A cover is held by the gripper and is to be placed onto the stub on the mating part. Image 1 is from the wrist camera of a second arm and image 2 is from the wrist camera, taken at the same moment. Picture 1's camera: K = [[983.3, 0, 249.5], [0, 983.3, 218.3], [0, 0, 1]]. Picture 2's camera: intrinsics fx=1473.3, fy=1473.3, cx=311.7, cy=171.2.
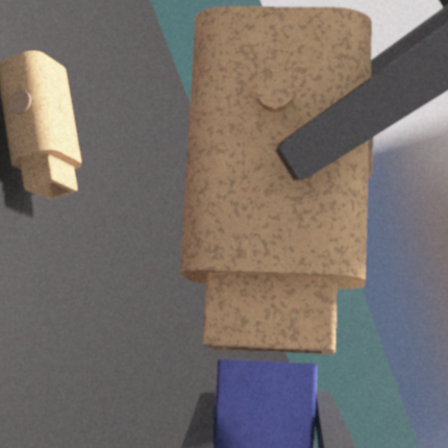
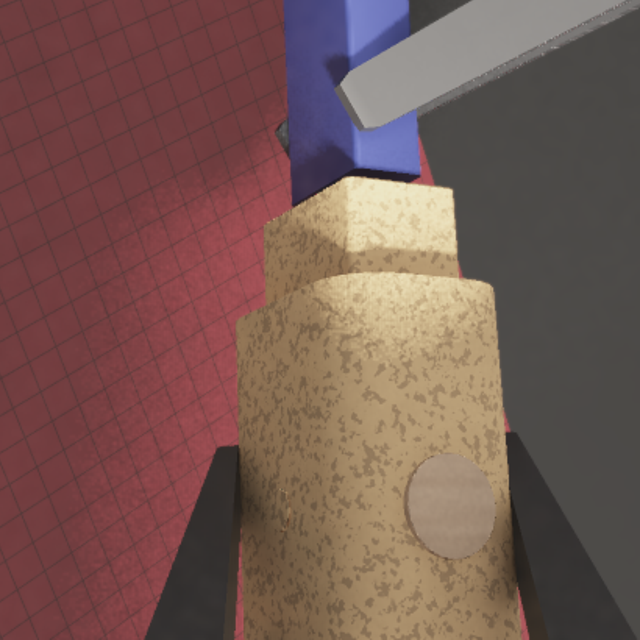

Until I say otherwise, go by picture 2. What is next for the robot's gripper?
It's lined up and straight, so slide it straight on.

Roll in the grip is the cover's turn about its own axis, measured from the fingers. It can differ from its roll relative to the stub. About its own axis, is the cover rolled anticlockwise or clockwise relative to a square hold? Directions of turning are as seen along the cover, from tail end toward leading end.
Clockwise

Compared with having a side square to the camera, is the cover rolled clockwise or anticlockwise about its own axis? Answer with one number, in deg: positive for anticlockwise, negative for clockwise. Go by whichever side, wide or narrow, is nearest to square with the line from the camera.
-30
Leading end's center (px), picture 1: x=270, y=350
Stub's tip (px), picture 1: x=268, y=362
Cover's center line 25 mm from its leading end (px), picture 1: x=275, y=230
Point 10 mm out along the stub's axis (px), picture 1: x=270, y=313
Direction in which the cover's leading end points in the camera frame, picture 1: [-0.05, 0.98, -0.18]
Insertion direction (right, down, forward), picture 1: [-0.05, 0.98, -0.18]
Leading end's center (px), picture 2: x=354, y=207
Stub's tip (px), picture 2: x=354, y=191
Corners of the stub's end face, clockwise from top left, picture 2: x=289, y=206, x=356, y=167, x=423, y=175, x=353, y=213
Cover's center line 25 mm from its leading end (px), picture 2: x=364, y=382
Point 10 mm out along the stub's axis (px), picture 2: x=358, y=259
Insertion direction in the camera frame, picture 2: [-0.04, -0.95, 0.31]
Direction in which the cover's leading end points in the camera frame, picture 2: [-0.04, -0.95, 0.31]
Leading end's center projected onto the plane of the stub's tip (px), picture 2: x=353, y=190
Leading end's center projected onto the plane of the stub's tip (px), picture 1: x=270, y=362

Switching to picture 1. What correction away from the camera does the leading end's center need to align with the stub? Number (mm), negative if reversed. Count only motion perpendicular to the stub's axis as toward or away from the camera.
0

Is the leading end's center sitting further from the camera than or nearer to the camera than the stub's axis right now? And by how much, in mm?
0 mm
